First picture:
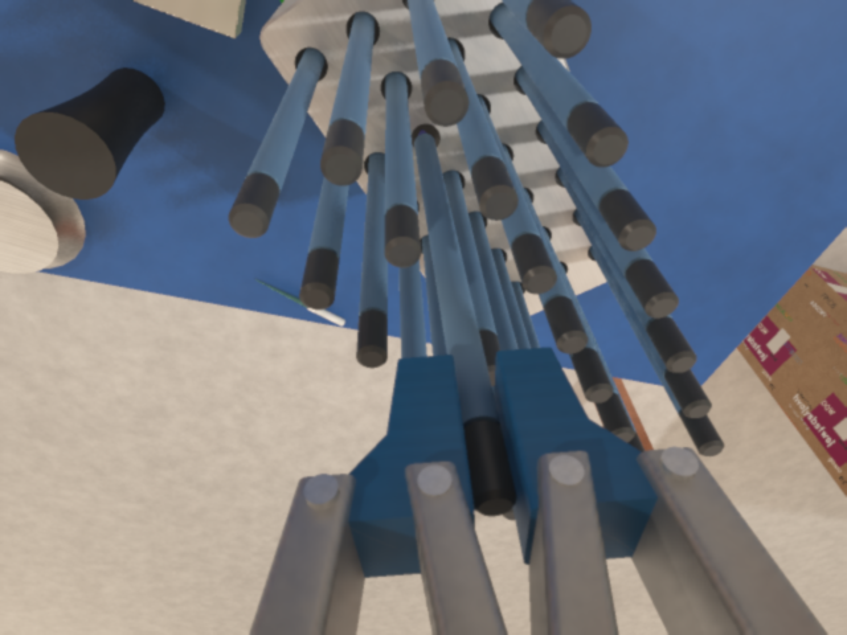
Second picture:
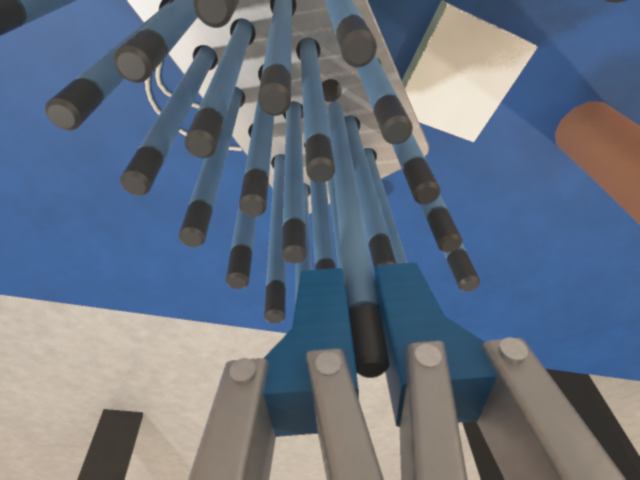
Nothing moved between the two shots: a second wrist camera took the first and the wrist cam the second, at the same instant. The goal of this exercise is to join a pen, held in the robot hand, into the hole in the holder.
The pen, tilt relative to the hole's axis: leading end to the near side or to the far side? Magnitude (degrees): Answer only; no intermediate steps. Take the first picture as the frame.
near side, 2°
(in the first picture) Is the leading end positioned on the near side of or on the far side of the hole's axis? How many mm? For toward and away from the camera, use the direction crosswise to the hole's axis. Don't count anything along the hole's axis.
near side, 4.0 mm
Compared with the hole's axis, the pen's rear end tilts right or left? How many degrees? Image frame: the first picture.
right, 1°
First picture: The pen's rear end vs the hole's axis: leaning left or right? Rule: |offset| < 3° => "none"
none
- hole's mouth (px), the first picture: (425, 138)
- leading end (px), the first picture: (421, 129)
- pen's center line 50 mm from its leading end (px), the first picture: (434, 196)
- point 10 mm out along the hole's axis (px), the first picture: (427, 149)
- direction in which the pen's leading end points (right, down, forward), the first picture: [-0.08, -0.66, 0.75]
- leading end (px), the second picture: (333, 99)
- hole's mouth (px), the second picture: (330, 90)
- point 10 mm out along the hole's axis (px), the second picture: (331, 98)
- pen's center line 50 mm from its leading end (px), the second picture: (339, 145)
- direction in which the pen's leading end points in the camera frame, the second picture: [-0.02, -0.63, 0.78]
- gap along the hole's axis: 1.3 mm
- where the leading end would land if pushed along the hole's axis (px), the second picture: (333, 98)
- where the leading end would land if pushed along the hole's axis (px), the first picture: (421, 128)
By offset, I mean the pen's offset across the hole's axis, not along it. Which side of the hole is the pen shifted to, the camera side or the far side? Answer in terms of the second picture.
The far side, 4.0 mm.
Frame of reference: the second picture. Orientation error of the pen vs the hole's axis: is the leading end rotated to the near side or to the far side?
far side
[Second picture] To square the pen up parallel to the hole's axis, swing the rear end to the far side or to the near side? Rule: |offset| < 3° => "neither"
neither
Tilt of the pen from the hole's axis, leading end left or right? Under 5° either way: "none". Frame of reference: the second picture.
none
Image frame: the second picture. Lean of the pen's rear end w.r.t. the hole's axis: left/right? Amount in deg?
left, 1°
